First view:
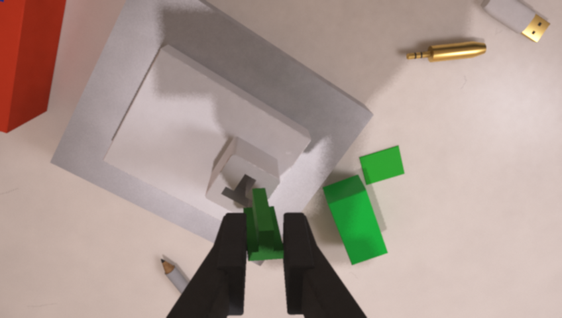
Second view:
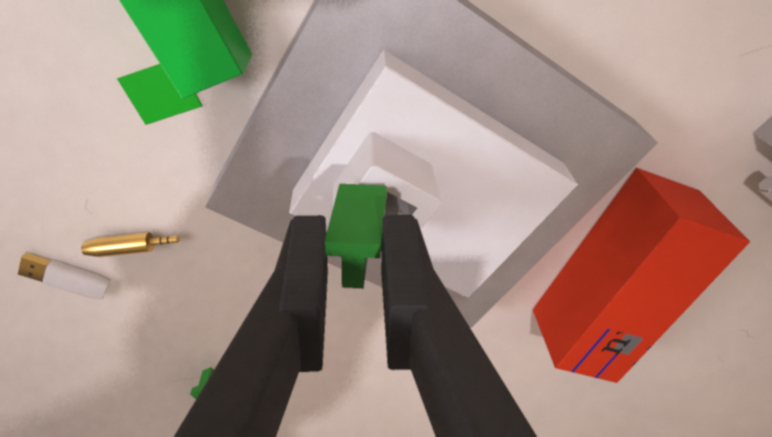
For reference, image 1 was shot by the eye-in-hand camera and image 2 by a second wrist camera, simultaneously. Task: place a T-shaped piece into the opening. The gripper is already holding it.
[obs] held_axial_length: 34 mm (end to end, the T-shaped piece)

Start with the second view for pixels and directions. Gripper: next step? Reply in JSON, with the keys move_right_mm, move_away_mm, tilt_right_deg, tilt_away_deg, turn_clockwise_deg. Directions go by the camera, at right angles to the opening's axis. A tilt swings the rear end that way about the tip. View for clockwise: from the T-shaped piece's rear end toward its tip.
{"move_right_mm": 7.5, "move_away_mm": 6.0, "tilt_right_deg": 5, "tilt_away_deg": 4, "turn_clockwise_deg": 31}
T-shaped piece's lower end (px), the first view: x=258, y=201
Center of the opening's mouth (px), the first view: x=242, y=189
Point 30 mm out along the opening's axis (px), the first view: x=239, y=222
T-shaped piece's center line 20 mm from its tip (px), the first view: x=262, y=225
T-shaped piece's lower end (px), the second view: x=362, y=205
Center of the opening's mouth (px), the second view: x=386, y=214
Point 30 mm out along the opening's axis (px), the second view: x=391, y=272
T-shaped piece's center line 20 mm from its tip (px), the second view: x=357, y=238
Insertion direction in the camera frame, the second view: [-0.05, -0.57, 0.82]
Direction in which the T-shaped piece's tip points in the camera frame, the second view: [0.05, -0.51, 0.86]
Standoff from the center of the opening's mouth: 2.5 mm
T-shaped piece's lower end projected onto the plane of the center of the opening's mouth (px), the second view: x=362, y=200
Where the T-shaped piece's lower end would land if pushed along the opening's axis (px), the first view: x=258, y=199
